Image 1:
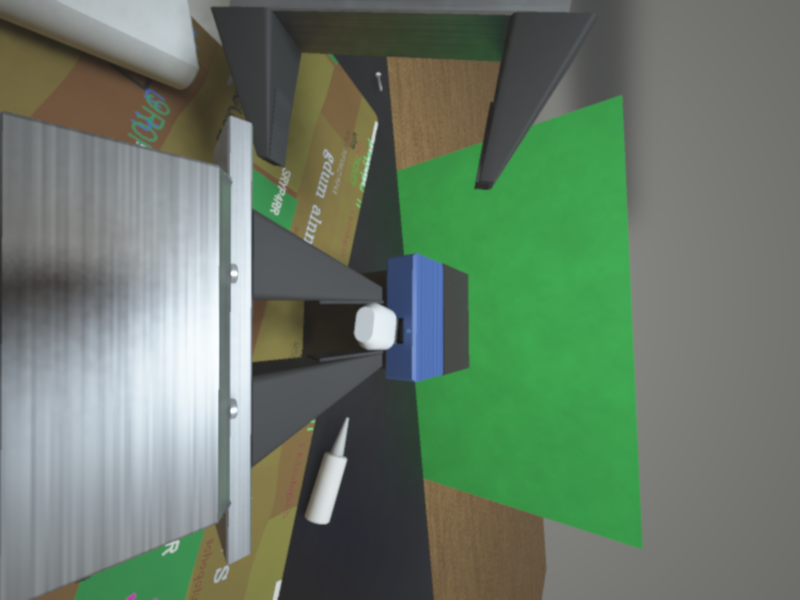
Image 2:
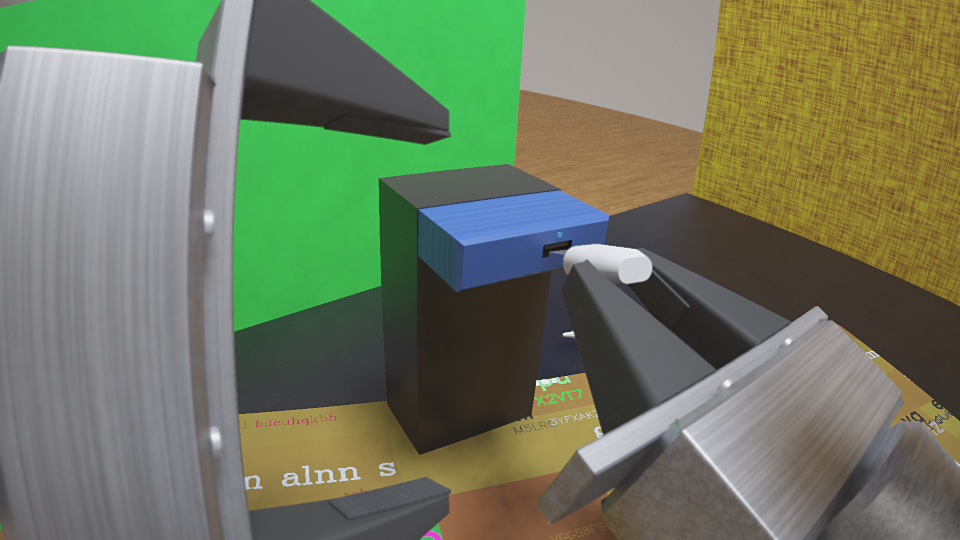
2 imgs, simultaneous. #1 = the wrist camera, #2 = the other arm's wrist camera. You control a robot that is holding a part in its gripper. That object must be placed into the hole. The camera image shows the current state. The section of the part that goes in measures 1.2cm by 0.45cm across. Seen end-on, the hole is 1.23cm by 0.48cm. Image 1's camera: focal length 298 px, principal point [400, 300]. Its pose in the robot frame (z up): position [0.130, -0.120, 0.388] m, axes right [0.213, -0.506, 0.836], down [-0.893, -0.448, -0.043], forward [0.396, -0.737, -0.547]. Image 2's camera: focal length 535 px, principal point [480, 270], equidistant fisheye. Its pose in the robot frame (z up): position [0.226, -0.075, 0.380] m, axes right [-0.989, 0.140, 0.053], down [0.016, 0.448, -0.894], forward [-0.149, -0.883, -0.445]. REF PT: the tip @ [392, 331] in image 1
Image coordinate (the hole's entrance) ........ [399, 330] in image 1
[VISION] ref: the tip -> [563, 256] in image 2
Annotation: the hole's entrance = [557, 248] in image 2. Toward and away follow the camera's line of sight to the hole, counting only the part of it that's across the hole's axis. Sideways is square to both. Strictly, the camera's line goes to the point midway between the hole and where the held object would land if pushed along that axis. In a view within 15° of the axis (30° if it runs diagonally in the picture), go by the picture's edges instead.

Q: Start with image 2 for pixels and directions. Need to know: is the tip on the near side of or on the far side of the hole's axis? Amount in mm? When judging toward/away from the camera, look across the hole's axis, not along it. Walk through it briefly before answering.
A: Image 2: tip at [563, 256], hole at [557, 248]
Image 1: tip at [392, 331], hole at [399, 330]
Let g be the gap along the axis, d the offset away from image 2's camera, and s the offset downward in image 2
s ≈ 1.1 mm
In image 2 it looks 3.3 mm out along the axis: 0.71 g + 0.7 d = 3.3
In image 1 it looks 0.1 mm across the axis (down is positive): 0.82 d - 0.57 s = 0.1
Solving: g = 3.8 mm, d = 0.9 mm
So: far side, 0.9 mm

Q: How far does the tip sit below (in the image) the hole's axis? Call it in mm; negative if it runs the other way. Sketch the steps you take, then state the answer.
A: Tip at [563, 256], hole at [557, 248]
Gap along the axis ≈ 3.7 mm
Pushed straight in, it lands at [557, 252]
Its miss has a component of 3.3 px toward the bottom of the picture
Scale that way ≈ 2.98 px/mm
Offset = 3.3 / 2.98 = 1.1 mm
So: 1.1

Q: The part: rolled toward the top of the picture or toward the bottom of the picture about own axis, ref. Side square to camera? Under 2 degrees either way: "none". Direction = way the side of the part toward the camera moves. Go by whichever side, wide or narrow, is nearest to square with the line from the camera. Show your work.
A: Across its tip, its midline runs from [563, 250] to [564, 263]
Square to the camera, that would run from [565, 250] to [562, 263]
So it's rolled about 14° toward the bottom of the picture
So: down

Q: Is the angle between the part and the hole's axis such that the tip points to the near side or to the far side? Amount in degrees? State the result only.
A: far side, 14 degrees

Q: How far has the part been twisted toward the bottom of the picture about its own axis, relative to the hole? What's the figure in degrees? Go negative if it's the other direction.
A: -3

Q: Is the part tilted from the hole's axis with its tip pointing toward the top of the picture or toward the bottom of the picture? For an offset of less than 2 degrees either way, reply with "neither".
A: down

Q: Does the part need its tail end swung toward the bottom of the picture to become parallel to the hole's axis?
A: yes
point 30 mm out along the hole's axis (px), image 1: [357, 330]
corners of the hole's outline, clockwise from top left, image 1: [395, 318], [403, 317], [403, 343], [395, 343]
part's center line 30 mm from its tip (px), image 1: [370, 325]
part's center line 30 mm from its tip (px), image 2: [622, 267]
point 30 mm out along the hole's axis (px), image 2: [617, 287]
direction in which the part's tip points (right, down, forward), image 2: [-0.42, -0.12, 0.90]
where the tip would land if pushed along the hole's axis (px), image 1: [396, 331]

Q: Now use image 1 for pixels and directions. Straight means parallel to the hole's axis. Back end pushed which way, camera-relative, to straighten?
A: Away from the camera.

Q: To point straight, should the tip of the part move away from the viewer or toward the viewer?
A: toward
